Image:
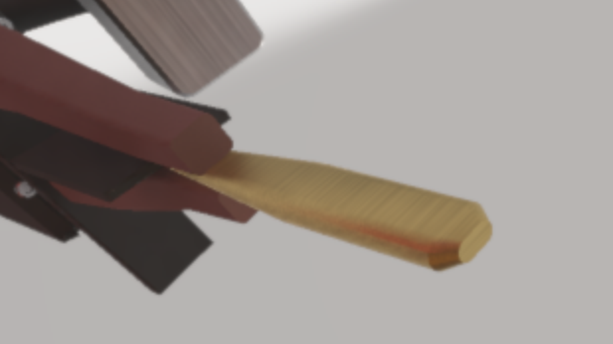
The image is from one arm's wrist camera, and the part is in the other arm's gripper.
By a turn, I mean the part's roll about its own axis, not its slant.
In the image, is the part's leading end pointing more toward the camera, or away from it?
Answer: Toward

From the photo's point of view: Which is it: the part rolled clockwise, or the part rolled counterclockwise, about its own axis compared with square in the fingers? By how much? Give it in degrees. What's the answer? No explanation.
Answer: 6.6 degrees clockwise

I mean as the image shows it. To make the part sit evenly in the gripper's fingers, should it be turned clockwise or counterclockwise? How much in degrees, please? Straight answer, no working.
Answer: 6.6 degrees counterclockwise
